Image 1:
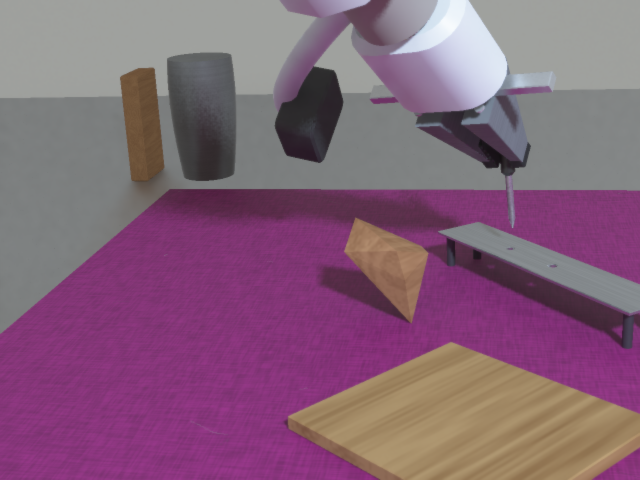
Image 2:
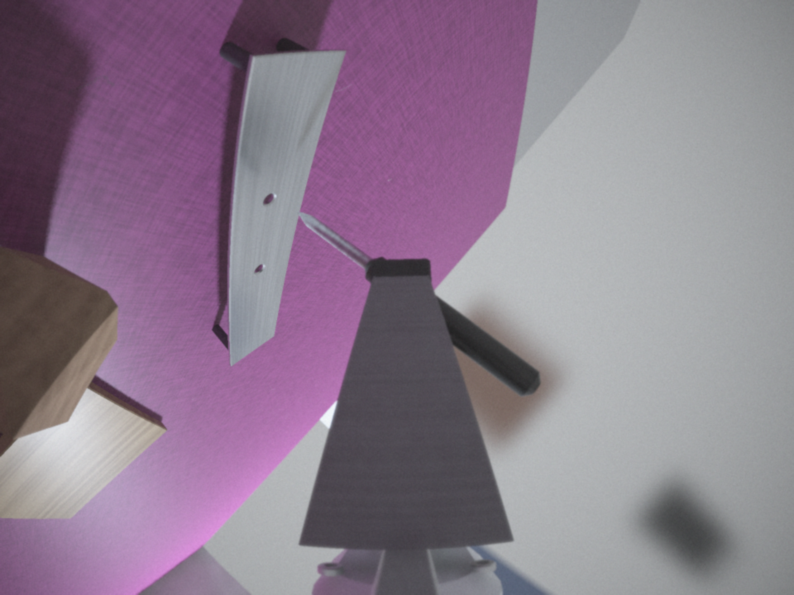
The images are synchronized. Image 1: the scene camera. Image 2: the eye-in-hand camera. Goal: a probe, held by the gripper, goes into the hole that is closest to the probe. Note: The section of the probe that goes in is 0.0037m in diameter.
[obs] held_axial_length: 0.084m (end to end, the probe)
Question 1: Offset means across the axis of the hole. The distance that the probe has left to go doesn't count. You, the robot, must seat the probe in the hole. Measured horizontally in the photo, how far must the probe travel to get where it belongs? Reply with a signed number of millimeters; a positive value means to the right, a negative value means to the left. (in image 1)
-1.2 mm
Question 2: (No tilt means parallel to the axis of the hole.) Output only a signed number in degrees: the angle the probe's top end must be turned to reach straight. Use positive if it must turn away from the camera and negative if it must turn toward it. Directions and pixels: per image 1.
-6
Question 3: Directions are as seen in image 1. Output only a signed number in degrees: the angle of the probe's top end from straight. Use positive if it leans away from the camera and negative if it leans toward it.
6
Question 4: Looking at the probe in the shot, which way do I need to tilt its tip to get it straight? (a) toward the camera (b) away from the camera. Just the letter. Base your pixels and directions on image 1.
b
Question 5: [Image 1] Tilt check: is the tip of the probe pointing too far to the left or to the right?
right
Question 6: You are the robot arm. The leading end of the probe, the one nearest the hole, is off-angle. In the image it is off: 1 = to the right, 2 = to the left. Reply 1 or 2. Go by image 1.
1
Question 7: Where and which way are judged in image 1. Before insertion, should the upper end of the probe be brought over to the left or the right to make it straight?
right
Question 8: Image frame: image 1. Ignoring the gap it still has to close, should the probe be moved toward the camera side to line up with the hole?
Yes
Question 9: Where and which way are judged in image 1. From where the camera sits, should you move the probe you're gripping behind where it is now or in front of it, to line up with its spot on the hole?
In front
